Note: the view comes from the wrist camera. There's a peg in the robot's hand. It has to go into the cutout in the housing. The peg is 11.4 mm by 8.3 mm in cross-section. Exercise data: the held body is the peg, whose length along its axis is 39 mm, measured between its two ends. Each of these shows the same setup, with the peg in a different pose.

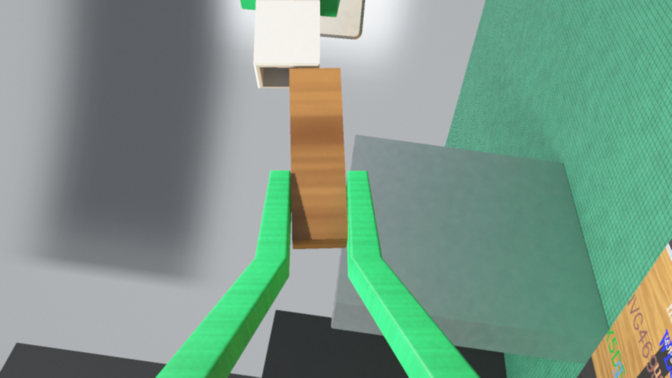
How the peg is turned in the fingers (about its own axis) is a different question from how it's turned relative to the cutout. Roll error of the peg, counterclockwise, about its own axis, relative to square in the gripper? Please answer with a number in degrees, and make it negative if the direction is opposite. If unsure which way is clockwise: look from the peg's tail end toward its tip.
-1.0
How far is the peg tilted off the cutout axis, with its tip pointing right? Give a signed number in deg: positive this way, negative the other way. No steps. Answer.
-1.9
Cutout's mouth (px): [287, 77]

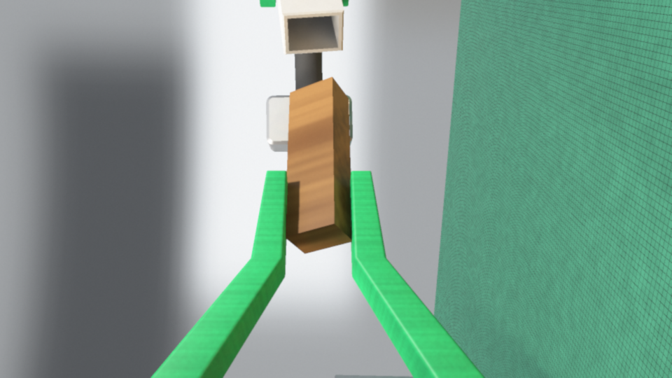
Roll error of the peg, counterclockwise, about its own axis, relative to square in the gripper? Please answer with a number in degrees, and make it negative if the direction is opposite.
28.8
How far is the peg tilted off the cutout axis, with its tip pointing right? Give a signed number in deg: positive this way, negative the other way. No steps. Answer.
7.6
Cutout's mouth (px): [313, 33]

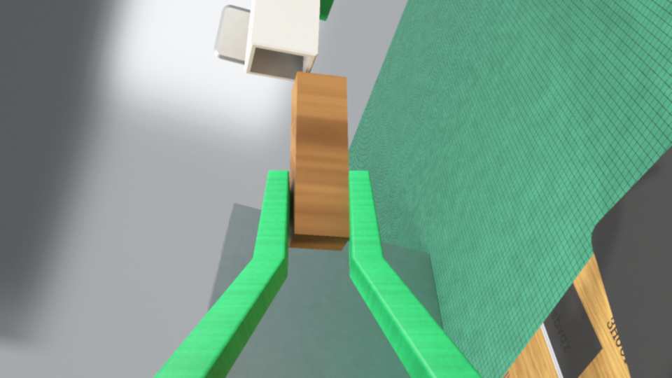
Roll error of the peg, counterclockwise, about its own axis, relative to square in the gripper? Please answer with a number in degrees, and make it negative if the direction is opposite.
-11.0
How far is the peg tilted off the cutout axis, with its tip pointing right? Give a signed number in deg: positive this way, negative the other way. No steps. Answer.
-2.1
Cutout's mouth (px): [279, 64]

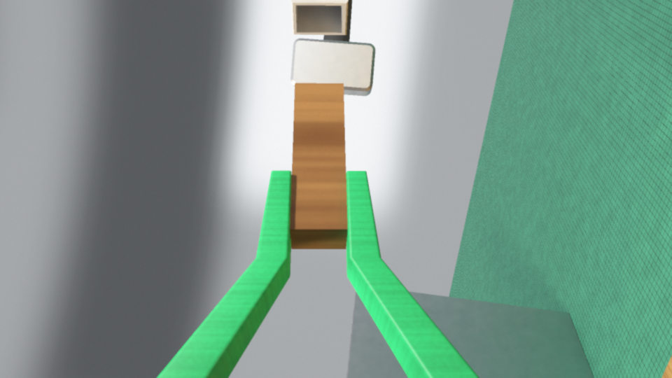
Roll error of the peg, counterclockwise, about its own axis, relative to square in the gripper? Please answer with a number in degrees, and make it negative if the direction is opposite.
0.0
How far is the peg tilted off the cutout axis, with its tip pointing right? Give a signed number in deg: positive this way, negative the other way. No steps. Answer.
0.0
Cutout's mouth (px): [319, 19]

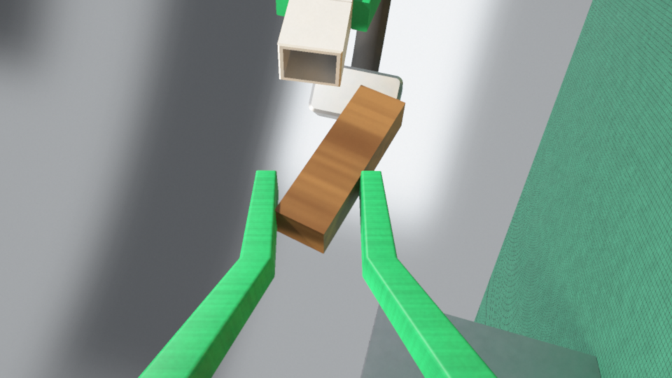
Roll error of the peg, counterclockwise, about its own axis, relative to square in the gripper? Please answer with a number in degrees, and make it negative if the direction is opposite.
0.0
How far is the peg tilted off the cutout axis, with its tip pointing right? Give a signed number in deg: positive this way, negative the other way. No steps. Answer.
20.0
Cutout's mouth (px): [309, 66]

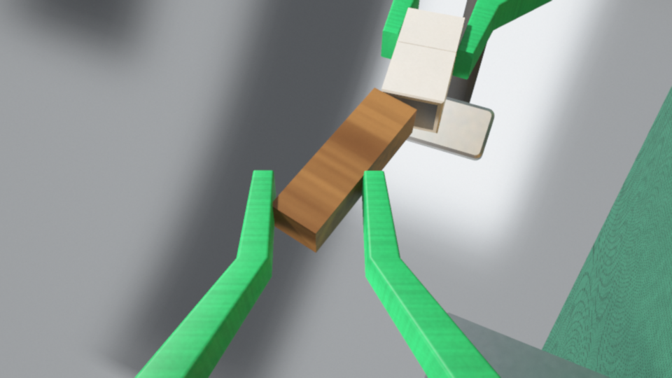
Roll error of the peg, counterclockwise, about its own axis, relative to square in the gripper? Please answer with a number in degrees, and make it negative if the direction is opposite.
0.2
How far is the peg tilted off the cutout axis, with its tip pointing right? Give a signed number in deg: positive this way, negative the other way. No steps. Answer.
18.8
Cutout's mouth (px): [409, 112]

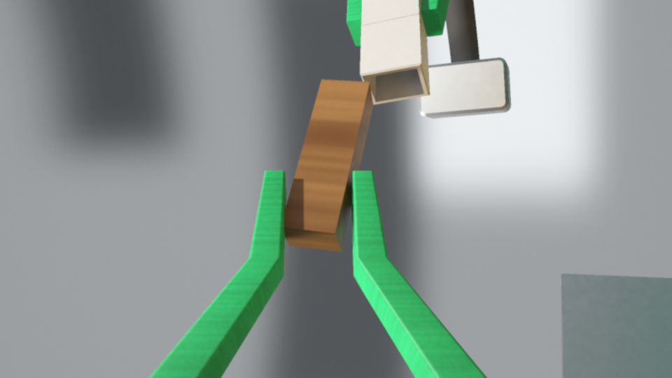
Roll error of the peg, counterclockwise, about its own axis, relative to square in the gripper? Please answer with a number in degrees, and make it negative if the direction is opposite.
10.5
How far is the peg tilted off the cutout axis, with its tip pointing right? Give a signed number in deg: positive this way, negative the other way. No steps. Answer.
9.3
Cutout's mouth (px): [395, 85]

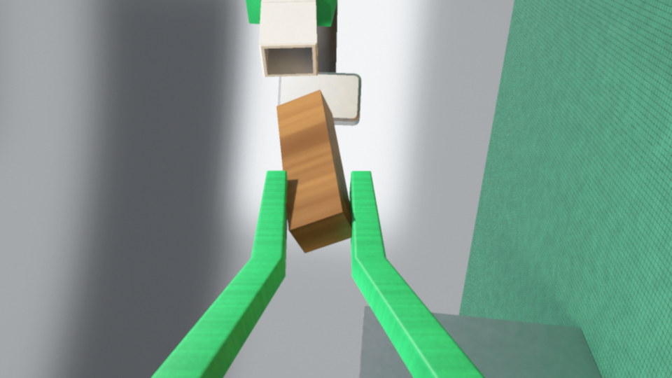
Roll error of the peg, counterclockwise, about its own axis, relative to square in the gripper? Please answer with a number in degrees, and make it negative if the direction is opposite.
21.7
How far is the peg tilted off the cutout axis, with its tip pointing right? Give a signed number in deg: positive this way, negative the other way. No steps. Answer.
-5.0
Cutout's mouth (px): [289, 61]
